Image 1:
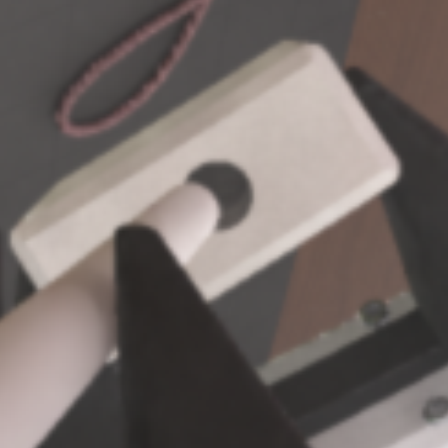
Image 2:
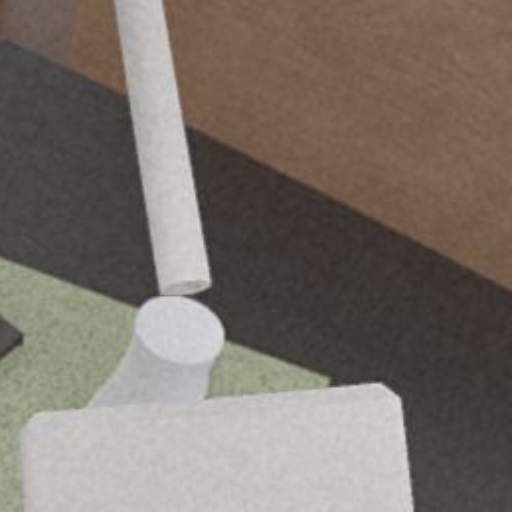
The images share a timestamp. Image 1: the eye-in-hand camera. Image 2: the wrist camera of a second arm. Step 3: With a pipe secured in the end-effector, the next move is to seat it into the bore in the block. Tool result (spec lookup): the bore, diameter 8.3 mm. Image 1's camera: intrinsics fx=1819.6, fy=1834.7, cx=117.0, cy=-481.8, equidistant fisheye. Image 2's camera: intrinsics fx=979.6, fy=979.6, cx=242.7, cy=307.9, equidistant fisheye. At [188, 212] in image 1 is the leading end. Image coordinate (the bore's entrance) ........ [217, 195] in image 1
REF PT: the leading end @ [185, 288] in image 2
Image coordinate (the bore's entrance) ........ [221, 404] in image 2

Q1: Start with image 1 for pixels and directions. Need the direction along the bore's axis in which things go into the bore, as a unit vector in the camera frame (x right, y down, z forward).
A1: [0.05, 0.27, 0.96]
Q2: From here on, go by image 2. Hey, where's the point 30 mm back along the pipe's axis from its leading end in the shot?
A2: [149, 72]
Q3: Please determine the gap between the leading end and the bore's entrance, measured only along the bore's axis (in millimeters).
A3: 15 mm
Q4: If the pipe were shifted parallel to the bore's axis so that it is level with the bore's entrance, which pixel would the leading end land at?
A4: [196, 407]
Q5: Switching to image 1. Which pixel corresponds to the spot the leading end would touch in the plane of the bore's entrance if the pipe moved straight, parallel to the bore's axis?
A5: [189, 199]
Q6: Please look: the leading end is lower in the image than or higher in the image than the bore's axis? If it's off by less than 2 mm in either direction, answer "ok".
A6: ok
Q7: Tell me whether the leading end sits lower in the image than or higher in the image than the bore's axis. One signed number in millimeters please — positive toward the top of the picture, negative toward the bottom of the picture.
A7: 0
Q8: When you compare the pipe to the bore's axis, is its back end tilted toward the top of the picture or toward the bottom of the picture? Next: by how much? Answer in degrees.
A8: 0°
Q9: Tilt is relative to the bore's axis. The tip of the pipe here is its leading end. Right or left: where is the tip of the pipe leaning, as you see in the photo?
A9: right
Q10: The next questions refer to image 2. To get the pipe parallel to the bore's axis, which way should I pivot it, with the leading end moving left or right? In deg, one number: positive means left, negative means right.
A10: 4
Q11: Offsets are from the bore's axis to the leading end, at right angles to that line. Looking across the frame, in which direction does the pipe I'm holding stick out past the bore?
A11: To the left.
